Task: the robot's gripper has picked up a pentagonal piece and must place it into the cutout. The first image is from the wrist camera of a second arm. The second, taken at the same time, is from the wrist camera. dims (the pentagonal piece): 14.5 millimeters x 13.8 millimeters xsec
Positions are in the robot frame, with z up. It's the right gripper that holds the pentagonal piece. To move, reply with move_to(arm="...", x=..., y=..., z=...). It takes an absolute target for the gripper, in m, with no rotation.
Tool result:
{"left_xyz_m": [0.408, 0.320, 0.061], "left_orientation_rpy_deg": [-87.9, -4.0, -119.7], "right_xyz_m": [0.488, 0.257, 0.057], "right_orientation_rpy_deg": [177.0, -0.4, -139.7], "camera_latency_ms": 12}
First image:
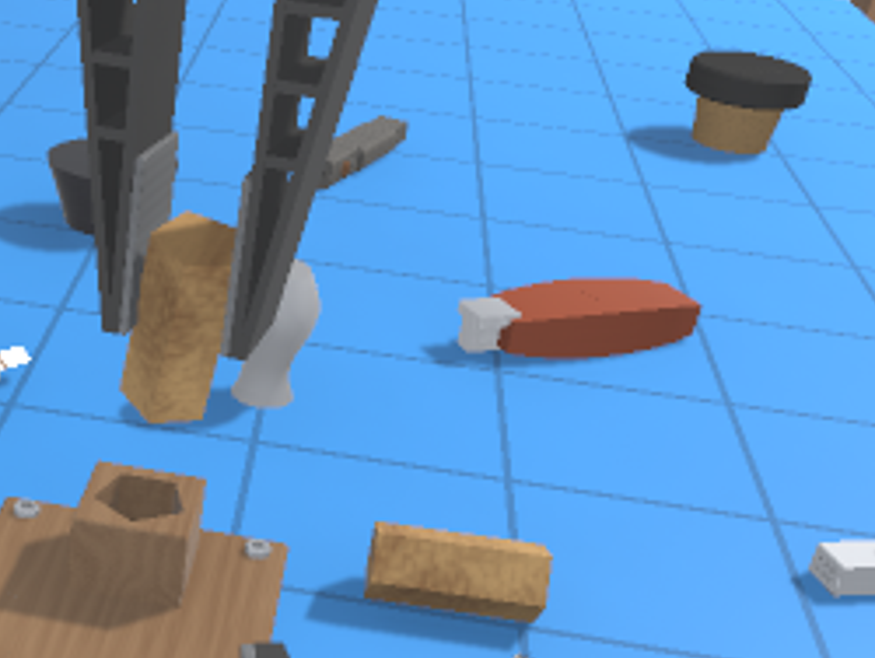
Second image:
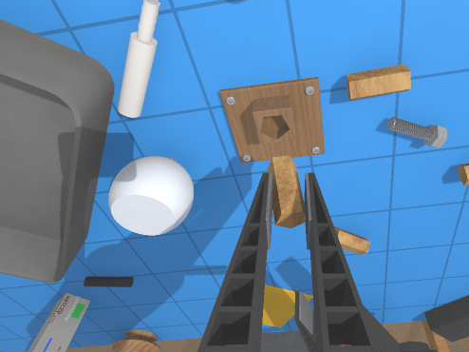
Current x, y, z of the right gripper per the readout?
[0.488, 0.257, 0.057]

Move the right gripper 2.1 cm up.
move_to(arm="right", x=0.488, y=0.257, z=0.078)

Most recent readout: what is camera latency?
12 ms

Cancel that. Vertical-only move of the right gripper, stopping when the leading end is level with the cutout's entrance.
move_to(arm="right", x=0.488, y=0.257, z=0.033)
